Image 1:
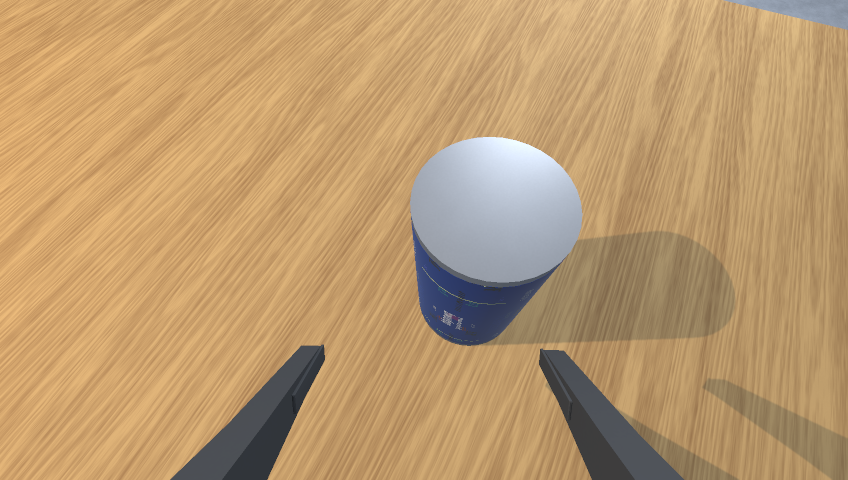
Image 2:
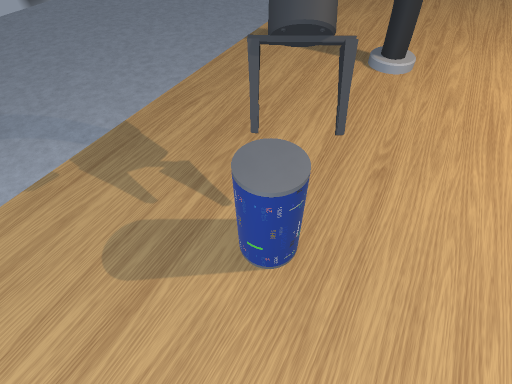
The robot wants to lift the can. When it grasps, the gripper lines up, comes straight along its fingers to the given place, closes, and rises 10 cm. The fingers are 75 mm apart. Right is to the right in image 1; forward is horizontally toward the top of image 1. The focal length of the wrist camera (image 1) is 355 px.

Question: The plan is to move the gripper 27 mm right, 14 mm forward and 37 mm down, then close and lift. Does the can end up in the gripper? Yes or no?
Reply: No
